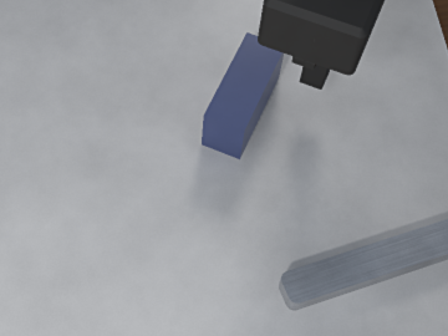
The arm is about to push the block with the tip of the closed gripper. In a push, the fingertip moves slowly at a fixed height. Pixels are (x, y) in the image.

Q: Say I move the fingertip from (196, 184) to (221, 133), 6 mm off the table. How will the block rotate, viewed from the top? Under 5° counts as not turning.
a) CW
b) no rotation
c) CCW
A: b
